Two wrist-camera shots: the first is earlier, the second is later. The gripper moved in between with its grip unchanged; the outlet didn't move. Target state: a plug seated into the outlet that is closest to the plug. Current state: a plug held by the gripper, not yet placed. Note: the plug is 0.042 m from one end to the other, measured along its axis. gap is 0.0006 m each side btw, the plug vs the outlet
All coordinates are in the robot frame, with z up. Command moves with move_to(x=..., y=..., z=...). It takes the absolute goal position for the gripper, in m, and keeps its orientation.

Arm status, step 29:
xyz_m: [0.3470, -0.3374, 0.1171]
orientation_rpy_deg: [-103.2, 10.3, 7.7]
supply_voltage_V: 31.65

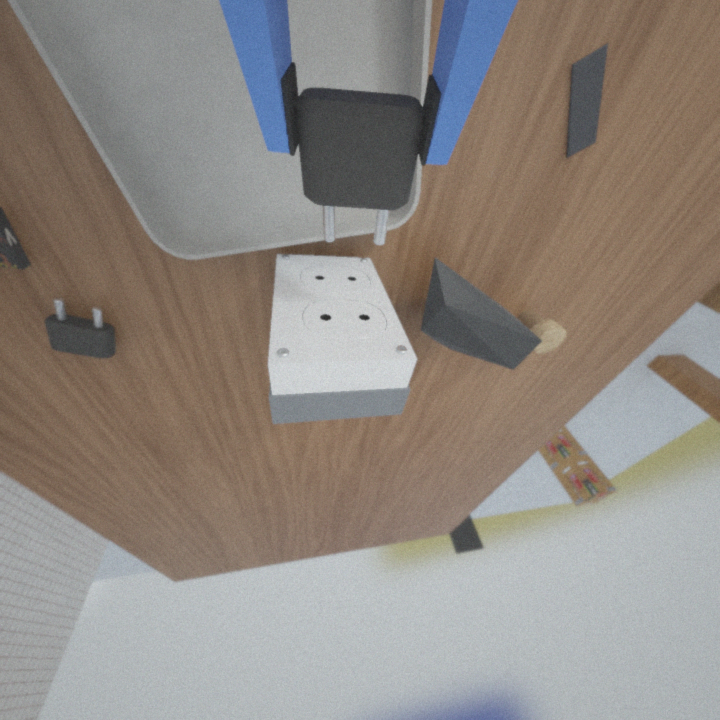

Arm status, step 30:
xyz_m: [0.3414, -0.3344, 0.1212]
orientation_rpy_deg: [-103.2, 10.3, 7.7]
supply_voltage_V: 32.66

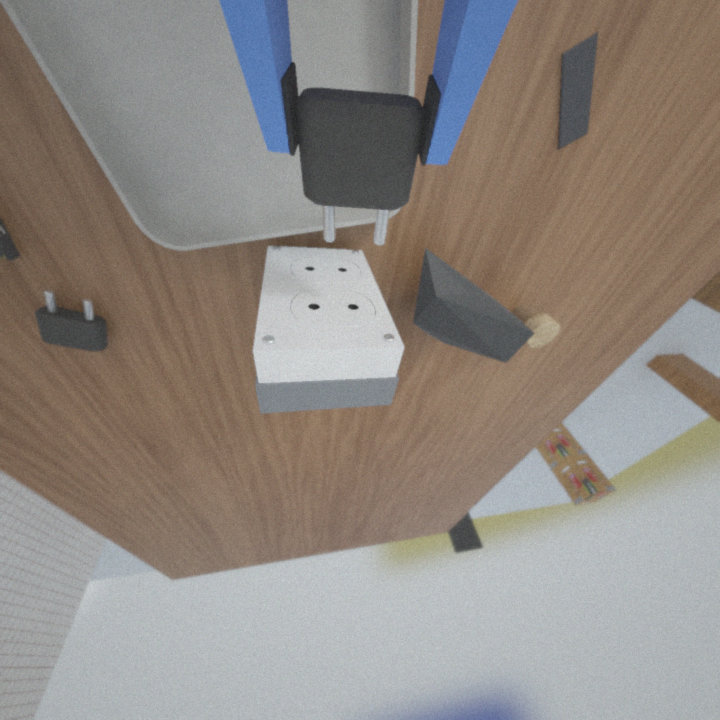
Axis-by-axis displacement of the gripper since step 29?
[-0.0056, 0.0030, 0.0041]
